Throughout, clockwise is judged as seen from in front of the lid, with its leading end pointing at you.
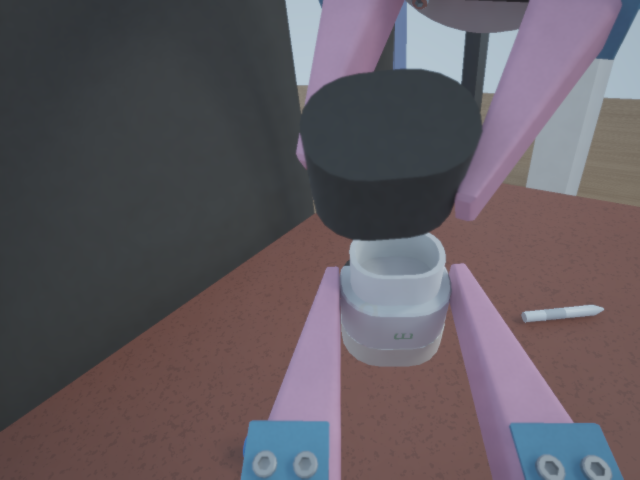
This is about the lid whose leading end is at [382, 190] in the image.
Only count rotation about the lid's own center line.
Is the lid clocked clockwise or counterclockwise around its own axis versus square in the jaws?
clockwise
